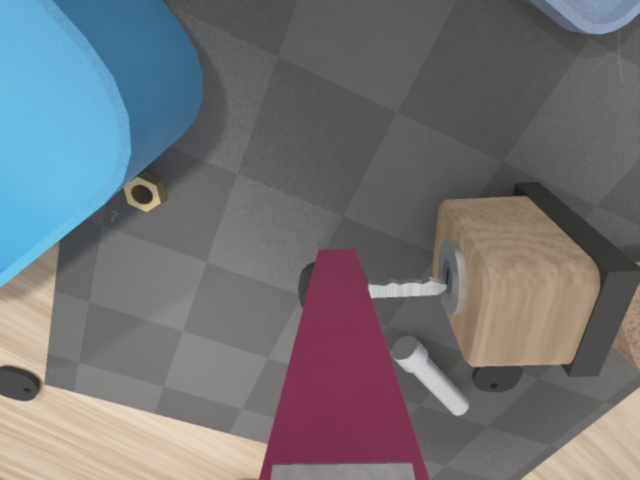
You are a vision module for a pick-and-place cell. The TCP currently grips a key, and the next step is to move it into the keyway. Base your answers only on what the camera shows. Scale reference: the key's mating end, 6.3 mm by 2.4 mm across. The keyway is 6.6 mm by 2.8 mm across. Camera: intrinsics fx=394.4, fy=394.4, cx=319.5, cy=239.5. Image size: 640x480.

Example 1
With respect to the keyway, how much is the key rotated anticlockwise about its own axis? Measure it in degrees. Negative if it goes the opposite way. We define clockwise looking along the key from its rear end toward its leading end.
0.0
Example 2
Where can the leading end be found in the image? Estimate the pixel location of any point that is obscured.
(445, 285)
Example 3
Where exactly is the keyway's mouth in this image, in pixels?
(447, 276)
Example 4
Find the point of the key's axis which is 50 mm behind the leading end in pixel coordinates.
(299, 291)
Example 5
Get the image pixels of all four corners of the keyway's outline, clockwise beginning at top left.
(447, 266), (449, 271), (447, 286), (445, 282)
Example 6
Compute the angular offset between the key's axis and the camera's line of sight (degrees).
75.2°
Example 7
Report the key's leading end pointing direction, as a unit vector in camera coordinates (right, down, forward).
[1.00, -0.05, -0.04]
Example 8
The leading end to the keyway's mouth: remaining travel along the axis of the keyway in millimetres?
1.4 mm
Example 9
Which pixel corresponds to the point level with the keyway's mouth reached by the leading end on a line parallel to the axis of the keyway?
(449, 284)
